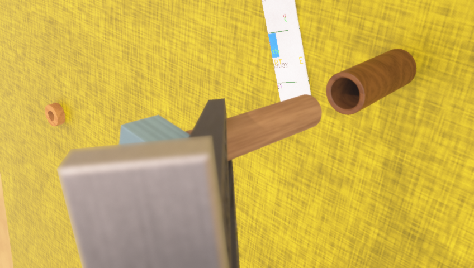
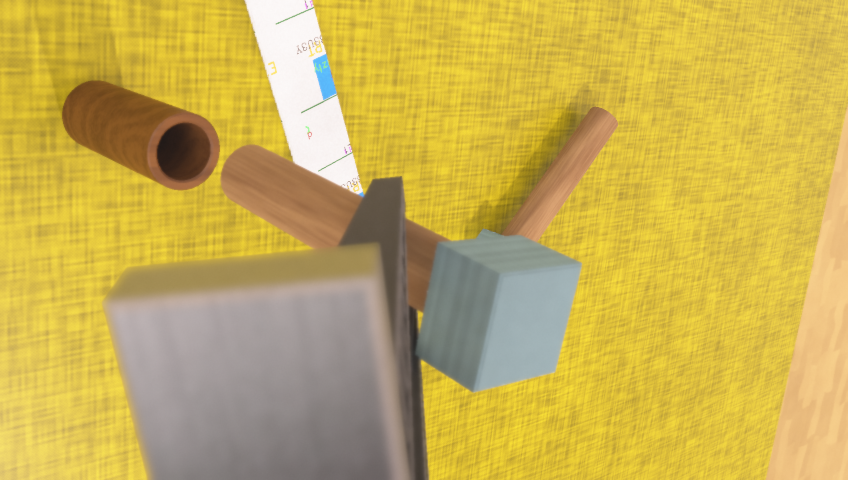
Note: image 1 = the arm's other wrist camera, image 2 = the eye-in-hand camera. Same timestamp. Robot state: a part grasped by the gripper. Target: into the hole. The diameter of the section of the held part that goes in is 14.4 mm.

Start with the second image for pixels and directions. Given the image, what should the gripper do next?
Swing the part's back end 3.5° up in the image and 2.8° closer to the camera, pivoting on its leading end. Shift the part 0.9 mm down in the image and 0.9 mm closer to the camera. Then push it straight in.
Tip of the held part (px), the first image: [307, 111]
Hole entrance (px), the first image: [344, 94]
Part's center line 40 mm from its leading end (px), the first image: [246, 132]
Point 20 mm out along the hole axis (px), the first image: [320, 105]
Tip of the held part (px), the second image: [247, 174]
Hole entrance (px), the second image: [185, 152]
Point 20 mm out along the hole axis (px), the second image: [224, 168]
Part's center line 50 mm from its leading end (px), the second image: [382, 246]
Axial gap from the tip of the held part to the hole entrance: 28.5 mm
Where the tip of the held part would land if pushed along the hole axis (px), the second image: [189, 150]
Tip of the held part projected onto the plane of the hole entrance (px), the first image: [341, 94]
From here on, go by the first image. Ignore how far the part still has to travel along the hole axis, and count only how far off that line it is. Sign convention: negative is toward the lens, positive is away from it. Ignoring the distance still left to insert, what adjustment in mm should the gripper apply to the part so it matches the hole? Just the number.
-1.2
